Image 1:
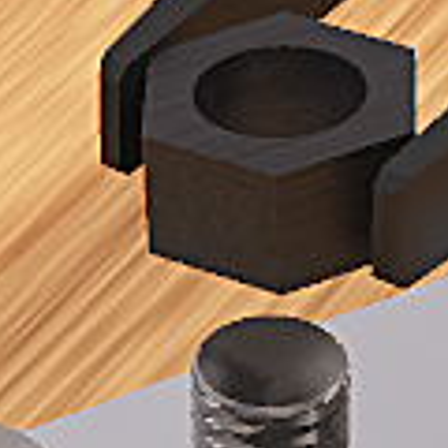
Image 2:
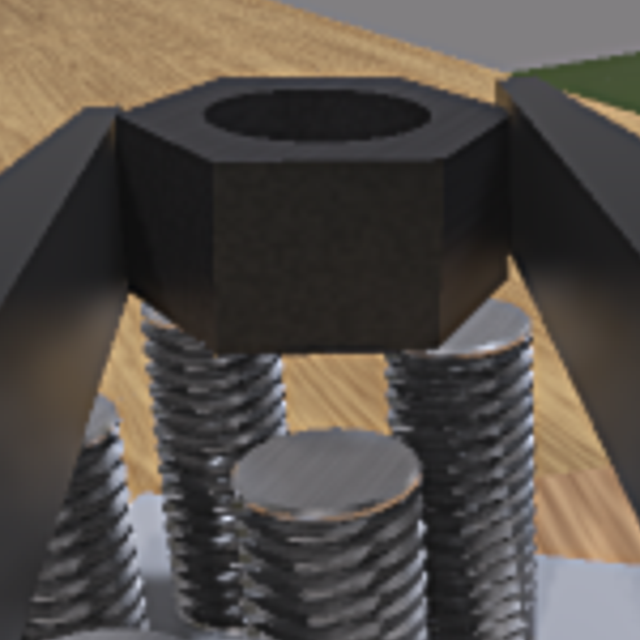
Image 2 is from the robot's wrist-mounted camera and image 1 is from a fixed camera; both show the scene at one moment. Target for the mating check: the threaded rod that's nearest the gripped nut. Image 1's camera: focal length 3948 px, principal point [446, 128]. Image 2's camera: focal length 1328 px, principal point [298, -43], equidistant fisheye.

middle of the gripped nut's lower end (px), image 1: [285, 210]
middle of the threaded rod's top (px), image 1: [270, 360]
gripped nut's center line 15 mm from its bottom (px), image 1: [280, 105]
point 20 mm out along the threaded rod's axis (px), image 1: [272, 231]
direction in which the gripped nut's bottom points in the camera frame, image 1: [0.02, 0.84, 0.54]
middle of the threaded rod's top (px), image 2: [325, 466]
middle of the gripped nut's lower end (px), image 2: [316, 287]
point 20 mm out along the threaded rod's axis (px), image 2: [312, 284]
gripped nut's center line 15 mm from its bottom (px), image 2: [317, 134]
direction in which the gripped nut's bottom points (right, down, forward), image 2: [0.00, 0.99, 0.12]
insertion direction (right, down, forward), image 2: [0.07, 0.99, 0.10]
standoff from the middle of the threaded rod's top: 0.0209 m
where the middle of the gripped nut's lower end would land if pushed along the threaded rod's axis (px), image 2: [330, 481]
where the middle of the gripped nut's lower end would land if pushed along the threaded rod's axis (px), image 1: [284, 344]

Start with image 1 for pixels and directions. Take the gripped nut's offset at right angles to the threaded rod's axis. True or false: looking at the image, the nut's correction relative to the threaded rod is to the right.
False

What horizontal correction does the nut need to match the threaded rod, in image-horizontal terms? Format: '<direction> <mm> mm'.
left 1.6 mm

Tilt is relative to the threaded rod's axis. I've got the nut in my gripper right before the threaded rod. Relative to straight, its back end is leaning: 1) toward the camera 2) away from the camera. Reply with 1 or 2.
2

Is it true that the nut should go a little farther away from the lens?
No

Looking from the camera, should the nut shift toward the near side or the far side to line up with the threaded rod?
Near side

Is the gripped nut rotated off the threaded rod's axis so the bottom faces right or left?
right

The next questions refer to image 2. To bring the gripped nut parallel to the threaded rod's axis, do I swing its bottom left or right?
right

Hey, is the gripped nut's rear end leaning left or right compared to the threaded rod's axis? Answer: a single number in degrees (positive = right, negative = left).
+4.2

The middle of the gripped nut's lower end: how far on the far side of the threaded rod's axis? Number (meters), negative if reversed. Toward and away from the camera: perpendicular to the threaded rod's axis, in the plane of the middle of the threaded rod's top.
-0.0035

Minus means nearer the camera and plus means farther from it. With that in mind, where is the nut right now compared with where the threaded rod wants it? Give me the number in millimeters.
-3.5 mm
